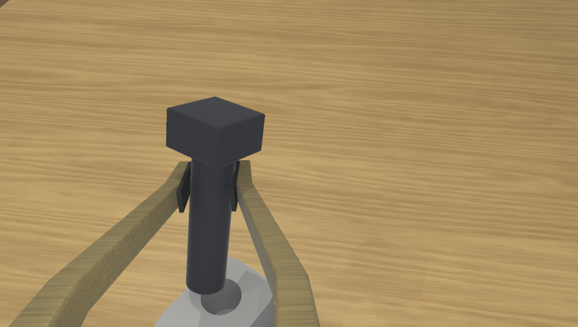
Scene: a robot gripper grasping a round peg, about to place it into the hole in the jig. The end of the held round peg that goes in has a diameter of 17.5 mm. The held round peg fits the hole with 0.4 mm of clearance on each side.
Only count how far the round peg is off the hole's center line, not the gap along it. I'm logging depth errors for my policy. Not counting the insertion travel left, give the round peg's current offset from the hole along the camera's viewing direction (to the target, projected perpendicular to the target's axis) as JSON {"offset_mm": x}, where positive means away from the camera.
{"offset_mm": 6.3}
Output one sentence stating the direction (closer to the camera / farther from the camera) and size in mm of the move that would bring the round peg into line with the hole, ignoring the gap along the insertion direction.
Move it 6.3 mm closer to the camera.
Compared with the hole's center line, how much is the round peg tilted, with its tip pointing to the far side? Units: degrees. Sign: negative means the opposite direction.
-16.9
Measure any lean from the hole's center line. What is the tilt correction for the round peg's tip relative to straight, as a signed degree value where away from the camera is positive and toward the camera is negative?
+16.9°
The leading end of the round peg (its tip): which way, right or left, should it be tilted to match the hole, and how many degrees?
Right, 14.0°
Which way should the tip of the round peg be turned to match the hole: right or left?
Right
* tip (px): (205, 284)
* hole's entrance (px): (221, 296)
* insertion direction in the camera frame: [0.01, 0.70, 0.71]
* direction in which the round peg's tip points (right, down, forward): [-0.13, 0.90, 0.42]
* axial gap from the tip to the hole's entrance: 2.7 mm
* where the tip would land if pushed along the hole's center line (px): (206, 288)
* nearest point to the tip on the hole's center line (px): (220, 293)
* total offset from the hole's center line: 8.3 mm
